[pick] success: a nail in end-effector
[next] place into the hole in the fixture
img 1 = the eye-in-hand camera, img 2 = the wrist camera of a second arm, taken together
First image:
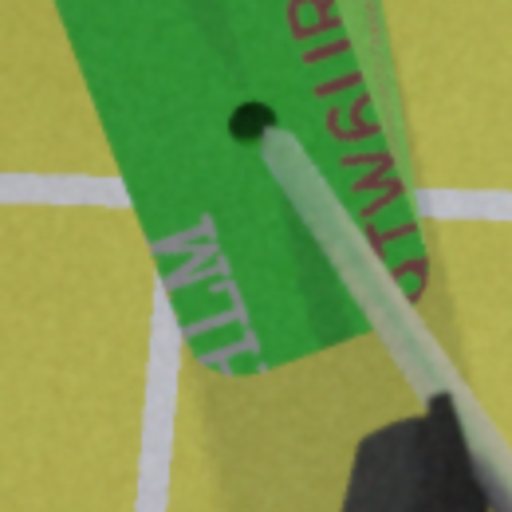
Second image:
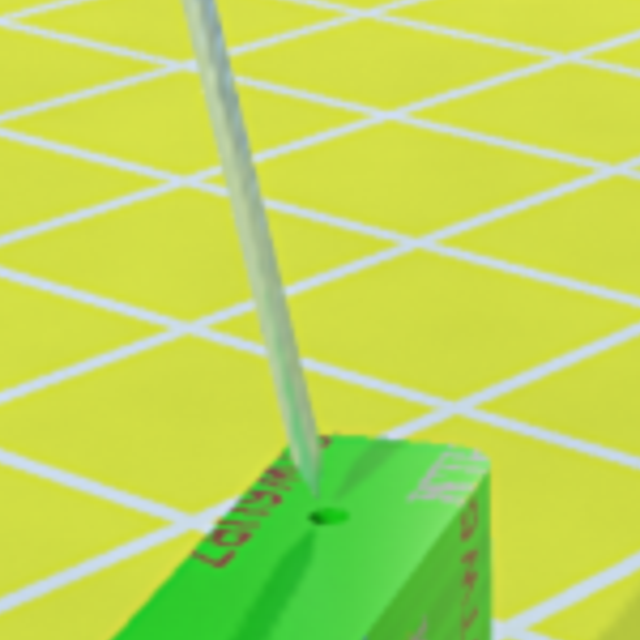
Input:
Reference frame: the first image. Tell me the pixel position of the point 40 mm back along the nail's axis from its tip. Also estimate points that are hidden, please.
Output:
(492, 465)
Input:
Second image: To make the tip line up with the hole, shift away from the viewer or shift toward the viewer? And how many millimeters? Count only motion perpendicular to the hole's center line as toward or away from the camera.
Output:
toward, 0.3 mm
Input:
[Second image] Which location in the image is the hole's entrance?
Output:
(328, 516)
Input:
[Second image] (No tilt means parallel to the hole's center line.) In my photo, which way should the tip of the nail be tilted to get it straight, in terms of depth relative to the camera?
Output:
Away from the camera
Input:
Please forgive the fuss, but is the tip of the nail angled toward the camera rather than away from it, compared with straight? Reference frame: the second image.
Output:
Yes
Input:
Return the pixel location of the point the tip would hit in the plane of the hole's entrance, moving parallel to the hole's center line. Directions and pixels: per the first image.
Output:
(265, 120)
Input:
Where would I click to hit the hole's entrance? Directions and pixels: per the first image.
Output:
(253, 124)
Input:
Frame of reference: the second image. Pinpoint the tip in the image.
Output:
(317, 498)
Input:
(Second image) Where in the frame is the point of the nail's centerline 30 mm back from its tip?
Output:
(205, 31)
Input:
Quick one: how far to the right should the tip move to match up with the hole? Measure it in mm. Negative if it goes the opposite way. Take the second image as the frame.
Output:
0.7
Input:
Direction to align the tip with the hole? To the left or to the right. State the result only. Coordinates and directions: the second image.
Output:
right
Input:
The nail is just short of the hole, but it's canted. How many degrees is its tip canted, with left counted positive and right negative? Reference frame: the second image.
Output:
-10.9°
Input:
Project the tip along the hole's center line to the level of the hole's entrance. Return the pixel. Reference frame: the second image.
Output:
(318, 515)
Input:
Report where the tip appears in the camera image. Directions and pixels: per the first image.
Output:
(266, 129)
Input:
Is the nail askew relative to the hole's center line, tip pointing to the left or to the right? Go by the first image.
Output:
left
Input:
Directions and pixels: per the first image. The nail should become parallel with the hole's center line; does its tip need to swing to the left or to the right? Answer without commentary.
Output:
right
